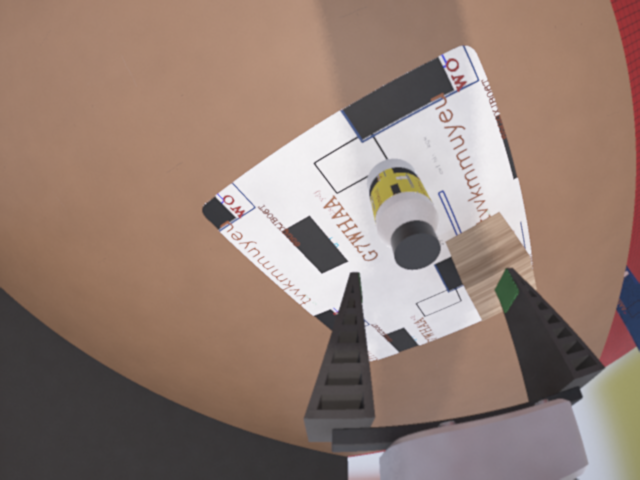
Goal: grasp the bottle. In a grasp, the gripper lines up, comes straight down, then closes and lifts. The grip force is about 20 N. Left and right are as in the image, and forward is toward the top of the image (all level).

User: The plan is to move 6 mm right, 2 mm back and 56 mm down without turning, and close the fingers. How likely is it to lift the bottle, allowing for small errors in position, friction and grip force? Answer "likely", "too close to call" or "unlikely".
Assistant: too close to call

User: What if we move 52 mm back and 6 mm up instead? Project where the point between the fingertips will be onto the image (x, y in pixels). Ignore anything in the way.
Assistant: [412, 351]

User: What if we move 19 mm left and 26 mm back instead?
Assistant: [386, 317]
